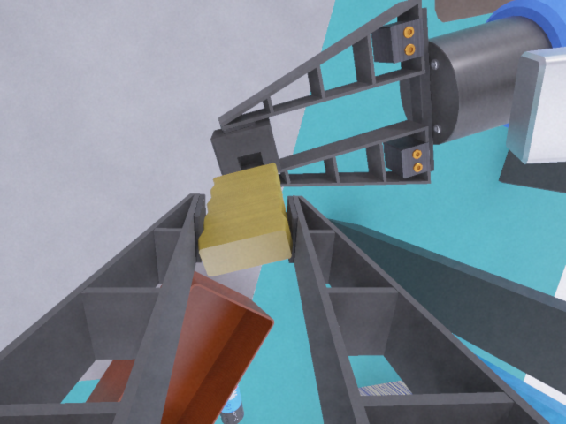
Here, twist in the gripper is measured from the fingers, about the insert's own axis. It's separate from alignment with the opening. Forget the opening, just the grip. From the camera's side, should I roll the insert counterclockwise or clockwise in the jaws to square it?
clockwise
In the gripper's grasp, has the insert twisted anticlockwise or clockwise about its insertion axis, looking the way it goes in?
Anticlockwise
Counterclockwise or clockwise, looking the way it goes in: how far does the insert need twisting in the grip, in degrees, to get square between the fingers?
clockwise, 16 degrees
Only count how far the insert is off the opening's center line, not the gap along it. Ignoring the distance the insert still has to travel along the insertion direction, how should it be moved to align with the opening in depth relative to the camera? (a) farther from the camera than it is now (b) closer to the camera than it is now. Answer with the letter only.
b
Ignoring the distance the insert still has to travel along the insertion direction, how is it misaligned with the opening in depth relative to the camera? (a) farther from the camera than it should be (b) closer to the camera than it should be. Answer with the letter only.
a
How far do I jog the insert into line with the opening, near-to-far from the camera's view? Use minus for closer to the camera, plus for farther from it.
-1 mm
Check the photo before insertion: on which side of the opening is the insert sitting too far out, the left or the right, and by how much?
The left, 2 mm
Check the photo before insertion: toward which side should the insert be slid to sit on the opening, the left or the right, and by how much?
The right, 2 mm
